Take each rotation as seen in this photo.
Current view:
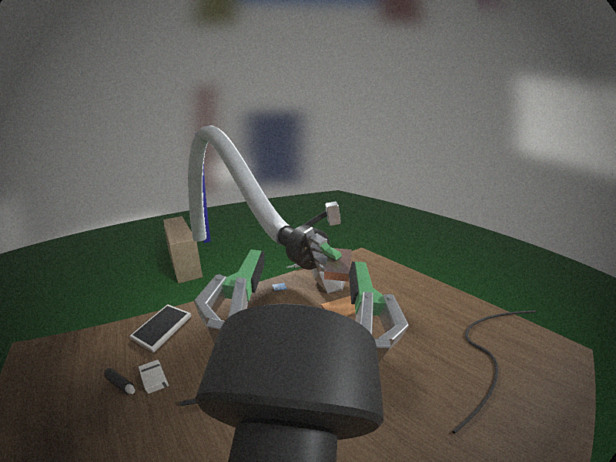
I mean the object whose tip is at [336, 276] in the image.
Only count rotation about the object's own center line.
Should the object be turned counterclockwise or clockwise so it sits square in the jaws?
Counterclockwise
